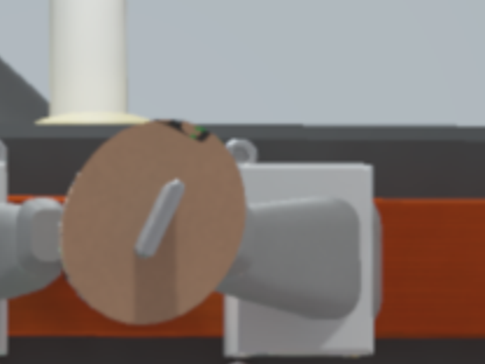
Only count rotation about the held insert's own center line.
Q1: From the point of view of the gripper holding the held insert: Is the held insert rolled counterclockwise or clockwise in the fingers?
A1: counterclockwise

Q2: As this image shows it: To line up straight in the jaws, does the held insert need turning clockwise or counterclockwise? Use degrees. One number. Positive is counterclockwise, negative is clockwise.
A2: 25

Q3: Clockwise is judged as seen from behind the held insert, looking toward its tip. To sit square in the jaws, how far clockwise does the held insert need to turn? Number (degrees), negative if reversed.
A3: 25

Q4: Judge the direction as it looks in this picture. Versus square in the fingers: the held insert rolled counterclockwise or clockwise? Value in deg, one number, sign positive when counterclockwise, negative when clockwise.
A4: -25
